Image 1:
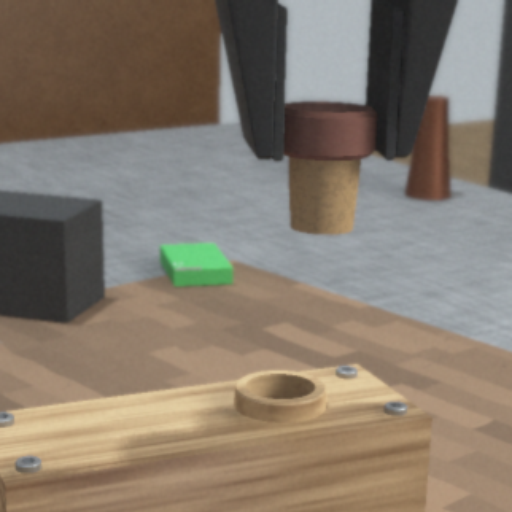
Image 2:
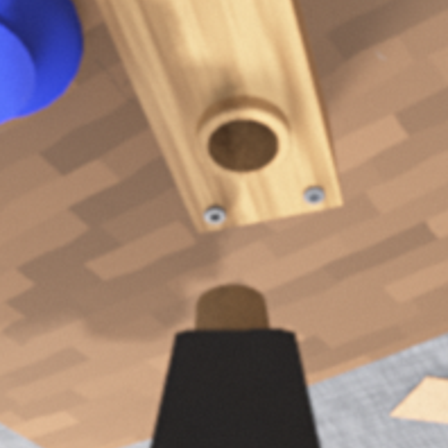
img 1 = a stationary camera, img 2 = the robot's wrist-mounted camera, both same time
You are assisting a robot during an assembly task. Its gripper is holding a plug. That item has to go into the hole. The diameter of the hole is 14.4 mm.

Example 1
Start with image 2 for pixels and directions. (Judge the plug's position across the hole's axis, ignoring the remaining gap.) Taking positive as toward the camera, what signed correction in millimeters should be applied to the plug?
+6.6 mm
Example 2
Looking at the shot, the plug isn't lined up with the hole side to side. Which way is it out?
Left
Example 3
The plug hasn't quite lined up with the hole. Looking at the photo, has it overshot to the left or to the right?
It has overshot to the left.
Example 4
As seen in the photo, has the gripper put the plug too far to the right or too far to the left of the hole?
It has put it too far to the left.
